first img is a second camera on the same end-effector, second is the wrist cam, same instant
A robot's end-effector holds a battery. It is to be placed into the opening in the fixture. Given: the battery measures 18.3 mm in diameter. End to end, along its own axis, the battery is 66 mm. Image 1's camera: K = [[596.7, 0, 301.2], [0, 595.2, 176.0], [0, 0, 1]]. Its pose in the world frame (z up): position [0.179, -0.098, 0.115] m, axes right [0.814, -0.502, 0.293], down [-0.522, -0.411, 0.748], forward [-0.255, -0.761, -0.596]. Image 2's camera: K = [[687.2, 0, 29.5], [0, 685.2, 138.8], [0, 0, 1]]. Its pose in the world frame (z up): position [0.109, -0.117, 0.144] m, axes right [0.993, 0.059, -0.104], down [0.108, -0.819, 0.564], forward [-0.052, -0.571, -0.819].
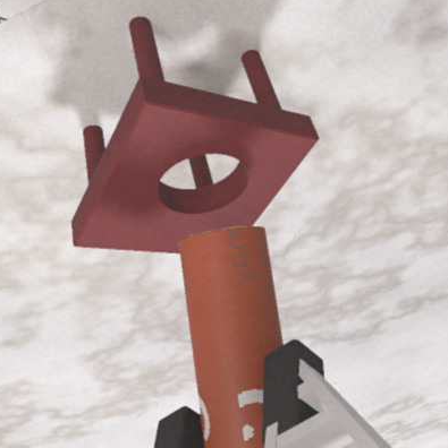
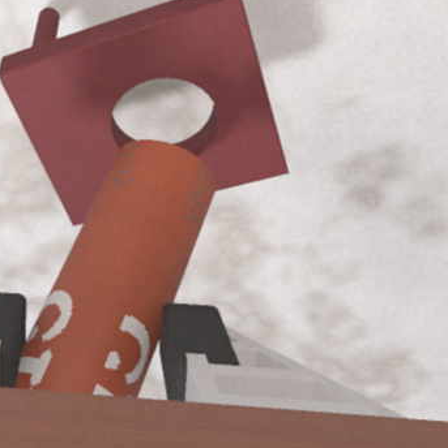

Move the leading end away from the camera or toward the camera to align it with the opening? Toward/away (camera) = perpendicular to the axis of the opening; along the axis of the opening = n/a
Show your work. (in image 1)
Image 1: leading end at [222, 233], opening at [204, 185]
Image 2: leading end at [166, 172], opening at [163, 124]
Let g be the gap along the axis, d the offset away from image 1's camera, and s the offset to the right in image 1
s ≈ 1.1 mm
In image 1 it looks 10.8 mm out along the axis: 0.78 g + 0.62 d = 10.8
In image 2 it looks -0.4 mm across the axis (right is positive): -0.7 d + 0.72 s = -0.4
Solving: g = 12.5 mm, d = 1.7 mm
Answer: Toward
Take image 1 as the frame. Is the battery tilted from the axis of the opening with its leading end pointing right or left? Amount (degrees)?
Right, 7°
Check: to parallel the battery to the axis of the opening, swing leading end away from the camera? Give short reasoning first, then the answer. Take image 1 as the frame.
If it were straight, the battery would be seen about 56° from end-on
It's seen about 83° from end-on
Its back end leans 83 - 56 = 27° away from the camera, so its leading end points toward the camera
Answer: Yes
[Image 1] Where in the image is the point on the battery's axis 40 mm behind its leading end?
[250, 432]
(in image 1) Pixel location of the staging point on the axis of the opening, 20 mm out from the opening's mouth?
[223, 261]
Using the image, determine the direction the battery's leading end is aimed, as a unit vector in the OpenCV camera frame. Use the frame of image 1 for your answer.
[-0.17, -0.97, 0.19]
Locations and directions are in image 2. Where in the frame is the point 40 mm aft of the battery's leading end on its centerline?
[76, 377]
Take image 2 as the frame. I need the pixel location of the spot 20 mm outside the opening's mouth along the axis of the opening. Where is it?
[170, 189]
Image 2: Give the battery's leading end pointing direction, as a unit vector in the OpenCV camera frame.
[0.43, -0.74, 0.52]
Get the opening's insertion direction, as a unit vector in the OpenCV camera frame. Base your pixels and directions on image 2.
[0.10, -0.56, 0.82]
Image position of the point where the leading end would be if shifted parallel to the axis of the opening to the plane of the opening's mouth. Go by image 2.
[162, 133]
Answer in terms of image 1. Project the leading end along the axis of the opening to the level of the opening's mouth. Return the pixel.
[210, 189]
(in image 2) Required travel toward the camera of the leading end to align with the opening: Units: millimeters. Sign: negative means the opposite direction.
2.1
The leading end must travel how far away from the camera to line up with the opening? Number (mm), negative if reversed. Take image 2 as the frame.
-2.1
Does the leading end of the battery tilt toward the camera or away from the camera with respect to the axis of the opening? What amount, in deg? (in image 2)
Toward, 16°
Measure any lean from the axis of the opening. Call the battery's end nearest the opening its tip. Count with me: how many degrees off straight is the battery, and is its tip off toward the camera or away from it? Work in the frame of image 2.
16 degrees, toward the camera.
